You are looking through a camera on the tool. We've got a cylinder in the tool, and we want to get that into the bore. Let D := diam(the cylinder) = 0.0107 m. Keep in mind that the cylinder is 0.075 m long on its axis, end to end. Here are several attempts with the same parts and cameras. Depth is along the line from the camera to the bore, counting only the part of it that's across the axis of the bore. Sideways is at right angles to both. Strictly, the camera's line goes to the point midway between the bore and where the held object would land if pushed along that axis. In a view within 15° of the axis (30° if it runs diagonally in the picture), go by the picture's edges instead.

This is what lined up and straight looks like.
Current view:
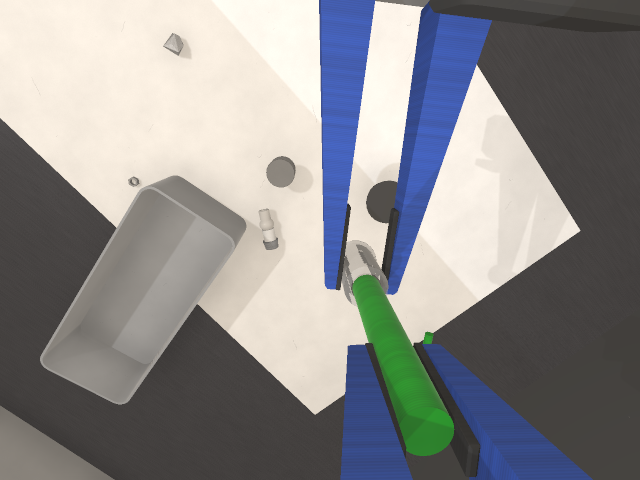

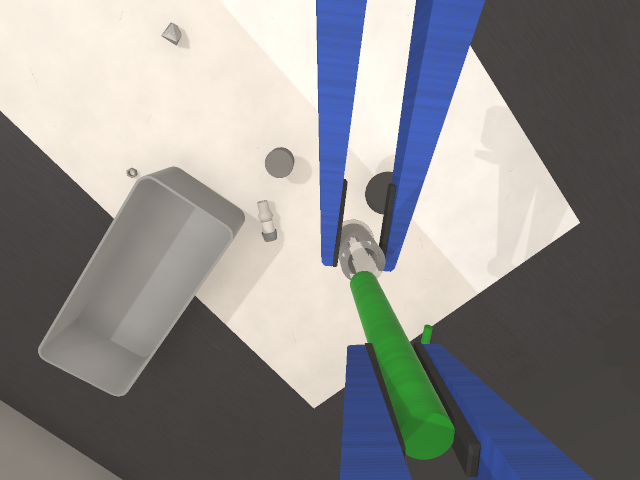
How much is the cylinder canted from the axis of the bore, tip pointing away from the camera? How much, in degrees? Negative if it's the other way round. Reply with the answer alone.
-2
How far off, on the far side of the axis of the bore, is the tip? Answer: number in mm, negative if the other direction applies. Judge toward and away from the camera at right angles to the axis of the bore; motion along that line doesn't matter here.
+7.6
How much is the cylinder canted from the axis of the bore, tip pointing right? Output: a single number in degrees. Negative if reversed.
0
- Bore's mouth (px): (363, 262)
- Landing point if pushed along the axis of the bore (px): (363, 282)
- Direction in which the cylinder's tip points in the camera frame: [-0.04, -0.27, 0.96]

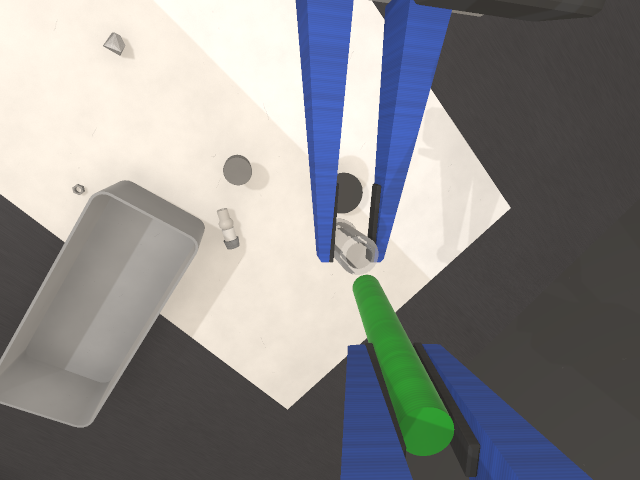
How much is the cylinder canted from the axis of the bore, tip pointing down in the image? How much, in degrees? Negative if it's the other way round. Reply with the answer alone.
-1
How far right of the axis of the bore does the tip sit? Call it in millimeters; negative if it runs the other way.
-2.2
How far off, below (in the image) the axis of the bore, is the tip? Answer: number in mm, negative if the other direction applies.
+8.1
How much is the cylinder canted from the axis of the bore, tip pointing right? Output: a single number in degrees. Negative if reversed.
+10
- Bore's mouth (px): (359, 255)
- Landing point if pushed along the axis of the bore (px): (353, 274)
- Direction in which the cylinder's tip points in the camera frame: [-0.03, -0.23, 0.97]

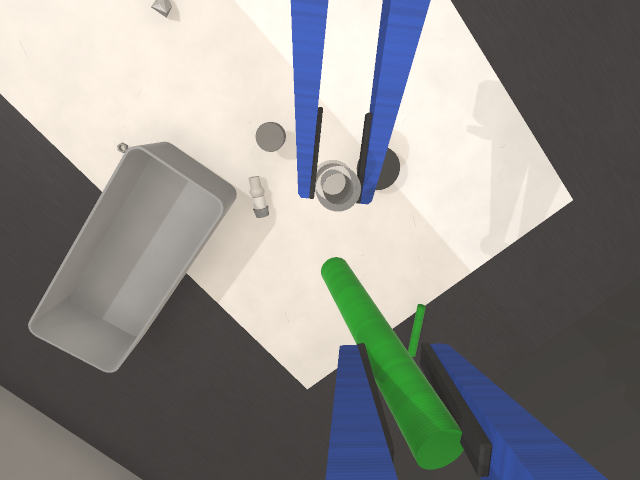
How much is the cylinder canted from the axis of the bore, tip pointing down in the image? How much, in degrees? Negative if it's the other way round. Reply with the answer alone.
-10
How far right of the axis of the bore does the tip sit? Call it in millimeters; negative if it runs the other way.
-1.7
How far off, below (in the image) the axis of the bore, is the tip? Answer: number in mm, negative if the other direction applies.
+29.1
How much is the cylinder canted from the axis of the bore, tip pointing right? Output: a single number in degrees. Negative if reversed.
-12
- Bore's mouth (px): (338, 189)
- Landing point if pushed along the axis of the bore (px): (333, 263)
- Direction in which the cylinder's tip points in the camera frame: [-0.24, -0.39, 0.89]

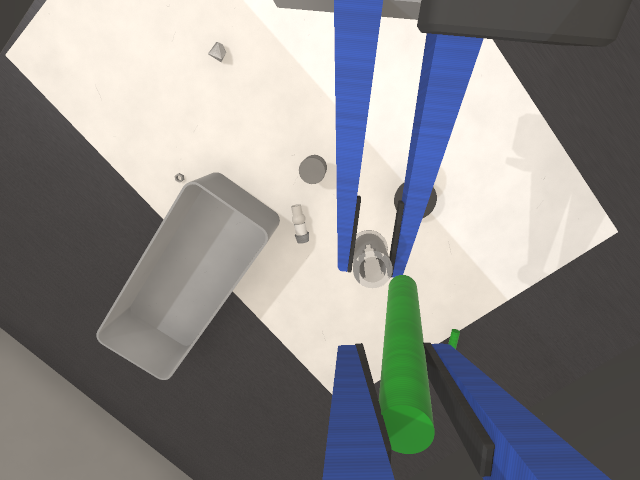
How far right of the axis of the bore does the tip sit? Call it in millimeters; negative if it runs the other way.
+9.5
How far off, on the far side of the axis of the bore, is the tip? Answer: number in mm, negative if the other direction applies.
+3.5
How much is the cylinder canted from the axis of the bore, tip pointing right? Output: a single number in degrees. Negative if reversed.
+7
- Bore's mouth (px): (372, 269)
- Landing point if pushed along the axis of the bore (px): (396, 271)
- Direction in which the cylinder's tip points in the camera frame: [0.21, -0.23, 0.95]

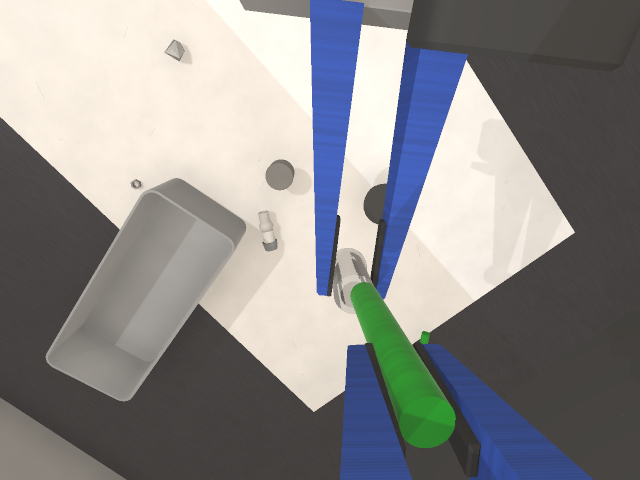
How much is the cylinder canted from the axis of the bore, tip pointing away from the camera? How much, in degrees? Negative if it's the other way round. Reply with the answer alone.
+4
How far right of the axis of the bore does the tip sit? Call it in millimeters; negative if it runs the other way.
+3.4
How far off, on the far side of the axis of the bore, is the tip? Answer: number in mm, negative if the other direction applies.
-2.0
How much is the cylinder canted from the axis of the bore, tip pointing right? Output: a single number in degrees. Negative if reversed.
-2
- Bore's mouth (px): (354, 294)
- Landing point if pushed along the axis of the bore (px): (361, 287)
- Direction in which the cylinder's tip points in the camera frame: [-0.04, -0.17, 0.99]

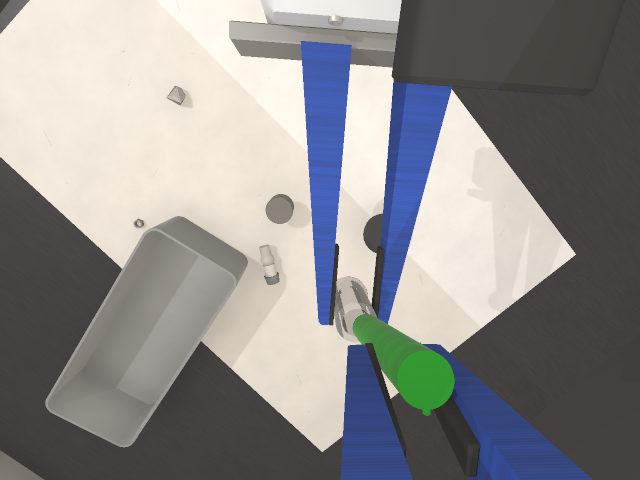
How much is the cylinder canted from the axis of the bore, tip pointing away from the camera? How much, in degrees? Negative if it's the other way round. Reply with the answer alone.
+14
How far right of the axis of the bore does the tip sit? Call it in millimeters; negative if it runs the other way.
+3.0
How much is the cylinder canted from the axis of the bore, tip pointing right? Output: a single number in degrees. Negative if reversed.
-5
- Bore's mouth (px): (356, 322)
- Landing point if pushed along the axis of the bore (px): (363, 320)
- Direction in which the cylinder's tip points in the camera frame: [-0.02, 0.11, 0.99]

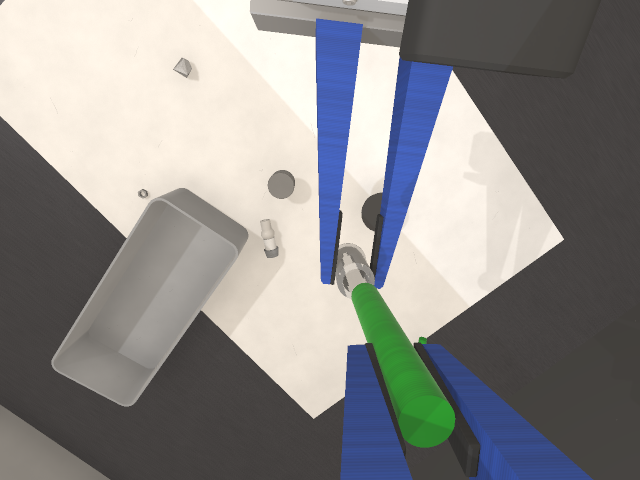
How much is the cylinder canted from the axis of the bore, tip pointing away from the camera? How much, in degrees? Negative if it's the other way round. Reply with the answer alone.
+2
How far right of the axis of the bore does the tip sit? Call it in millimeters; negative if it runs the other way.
+1.1
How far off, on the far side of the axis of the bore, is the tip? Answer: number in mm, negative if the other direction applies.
-1.6
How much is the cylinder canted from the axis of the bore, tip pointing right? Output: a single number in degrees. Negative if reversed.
-1
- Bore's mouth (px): (355, 281)
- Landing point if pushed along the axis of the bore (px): (356, 277)
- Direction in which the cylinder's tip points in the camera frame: [-0.03, -0.16, 0.99]
